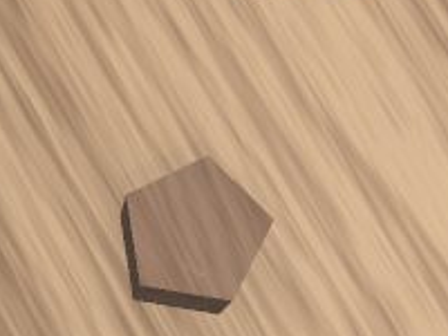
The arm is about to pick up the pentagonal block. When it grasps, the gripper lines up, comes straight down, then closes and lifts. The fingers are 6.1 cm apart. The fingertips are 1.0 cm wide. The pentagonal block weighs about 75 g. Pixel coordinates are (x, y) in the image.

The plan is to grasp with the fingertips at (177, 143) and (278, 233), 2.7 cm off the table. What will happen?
It's held firmly, and lifts cleanly.
